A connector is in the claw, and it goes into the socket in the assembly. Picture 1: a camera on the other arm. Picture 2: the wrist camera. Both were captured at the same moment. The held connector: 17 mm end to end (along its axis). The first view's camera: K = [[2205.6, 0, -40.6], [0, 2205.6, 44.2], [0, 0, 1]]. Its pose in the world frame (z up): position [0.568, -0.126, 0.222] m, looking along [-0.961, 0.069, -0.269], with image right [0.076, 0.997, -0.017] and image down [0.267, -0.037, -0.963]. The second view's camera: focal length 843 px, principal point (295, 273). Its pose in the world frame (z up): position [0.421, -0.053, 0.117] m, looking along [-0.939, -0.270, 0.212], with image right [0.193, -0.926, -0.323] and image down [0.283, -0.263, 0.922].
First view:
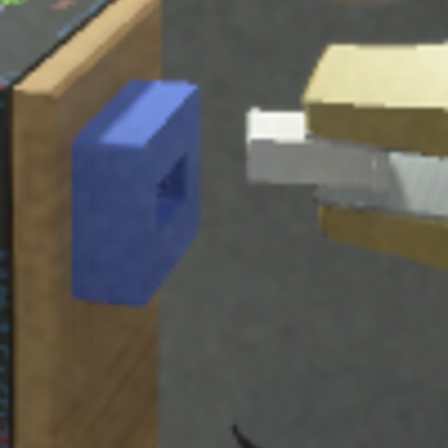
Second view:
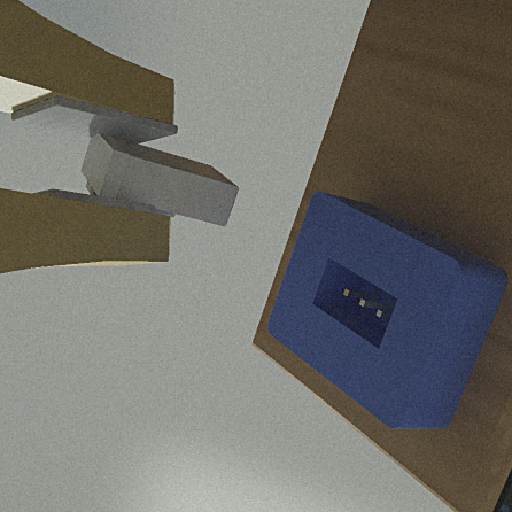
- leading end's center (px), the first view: (247, 145)
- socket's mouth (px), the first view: (172, 192)
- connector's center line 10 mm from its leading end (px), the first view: (328, 148)
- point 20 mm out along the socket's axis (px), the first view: (347, 210)
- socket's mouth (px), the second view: (352, 301)
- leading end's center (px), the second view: (219, 195)
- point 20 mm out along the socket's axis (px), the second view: (204, 280)
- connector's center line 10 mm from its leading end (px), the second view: (149, 175)
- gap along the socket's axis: 0.22 cm
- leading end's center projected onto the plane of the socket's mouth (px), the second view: (232, 198)
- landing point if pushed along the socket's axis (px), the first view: (230, 143)
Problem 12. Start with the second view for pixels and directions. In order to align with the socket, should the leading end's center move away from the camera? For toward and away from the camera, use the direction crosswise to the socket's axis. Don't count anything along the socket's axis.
no
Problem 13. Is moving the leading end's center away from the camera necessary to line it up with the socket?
no
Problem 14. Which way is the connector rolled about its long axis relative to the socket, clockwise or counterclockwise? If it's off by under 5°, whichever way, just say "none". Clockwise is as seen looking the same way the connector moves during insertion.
none
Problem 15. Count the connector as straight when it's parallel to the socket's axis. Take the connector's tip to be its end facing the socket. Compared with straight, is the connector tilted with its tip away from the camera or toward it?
It's tilted with its tip toward the camera.
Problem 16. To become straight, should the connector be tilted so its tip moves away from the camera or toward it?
It should be tilted so its tip moves away from the camera.
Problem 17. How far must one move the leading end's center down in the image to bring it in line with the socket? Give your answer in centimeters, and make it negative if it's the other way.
+0.98
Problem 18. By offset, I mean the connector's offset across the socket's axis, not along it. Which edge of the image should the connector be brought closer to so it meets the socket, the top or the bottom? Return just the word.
bottom
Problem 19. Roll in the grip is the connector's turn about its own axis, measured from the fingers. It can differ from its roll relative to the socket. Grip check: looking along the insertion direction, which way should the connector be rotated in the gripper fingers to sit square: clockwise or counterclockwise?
Counterclockwise
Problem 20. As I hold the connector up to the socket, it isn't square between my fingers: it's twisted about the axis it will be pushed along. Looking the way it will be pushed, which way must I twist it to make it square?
Counterclockwise
